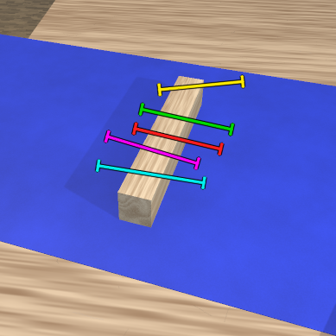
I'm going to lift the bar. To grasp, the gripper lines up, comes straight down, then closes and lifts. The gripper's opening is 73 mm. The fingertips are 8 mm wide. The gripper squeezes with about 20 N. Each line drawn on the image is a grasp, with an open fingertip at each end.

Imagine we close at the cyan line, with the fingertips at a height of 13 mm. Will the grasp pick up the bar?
Yes.
